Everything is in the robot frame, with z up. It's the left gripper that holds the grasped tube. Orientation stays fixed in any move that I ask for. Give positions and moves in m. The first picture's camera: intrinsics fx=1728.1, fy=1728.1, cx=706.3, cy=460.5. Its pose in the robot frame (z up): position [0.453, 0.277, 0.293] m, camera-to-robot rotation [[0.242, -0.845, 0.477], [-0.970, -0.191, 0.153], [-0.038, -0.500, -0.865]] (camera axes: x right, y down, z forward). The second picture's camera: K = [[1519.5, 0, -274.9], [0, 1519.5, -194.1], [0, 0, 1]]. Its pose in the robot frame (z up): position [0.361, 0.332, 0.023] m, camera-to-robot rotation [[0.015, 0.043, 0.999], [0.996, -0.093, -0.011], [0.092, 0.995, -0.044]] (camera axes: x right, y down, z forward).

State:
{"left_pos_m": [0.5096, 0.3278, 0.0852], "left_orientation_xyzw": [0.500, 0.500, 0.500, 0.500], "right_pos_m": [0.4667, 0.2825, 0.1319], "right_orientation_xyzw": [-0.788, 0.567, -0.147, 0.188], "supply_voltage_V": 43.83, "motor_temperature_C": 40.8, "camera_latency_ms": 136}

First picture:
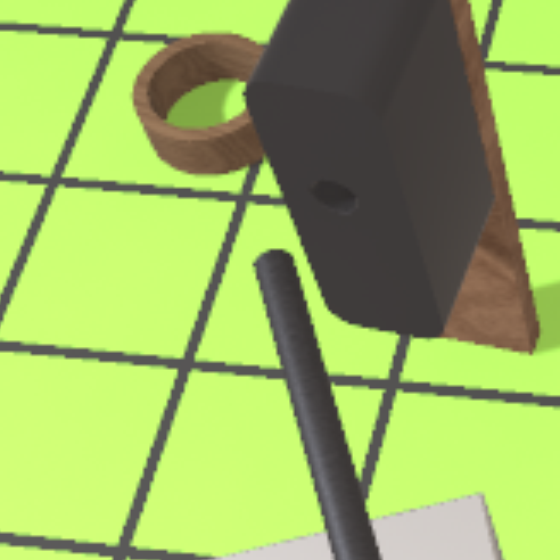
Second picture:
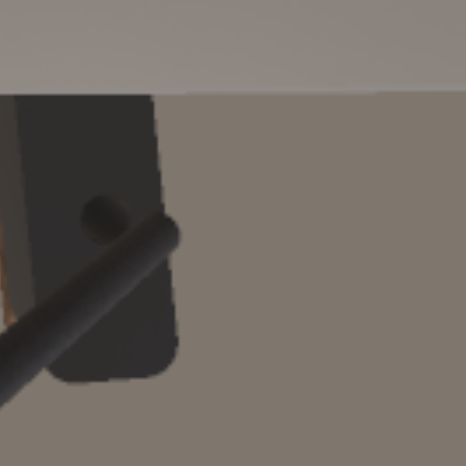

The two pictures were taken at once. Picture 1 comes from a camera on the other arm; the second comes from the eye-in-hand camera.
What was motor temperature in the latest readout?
40.8 C
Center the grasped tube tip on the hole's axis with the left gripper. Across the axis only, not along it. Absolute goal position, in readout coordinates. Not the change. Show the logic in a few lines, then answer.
Now at [0.5096, 0.3278, 0.0852]
Move by [0.0000, -0.0050, 0.0006]
x: 0.5096 + 0.0000 = 0.5096
y: 0.3278 - 0.0050 = 0.3228
z: 0.0852 + 0.0006 = 0.0858
Answer: [0.5096, 0.3228, 0.0858]
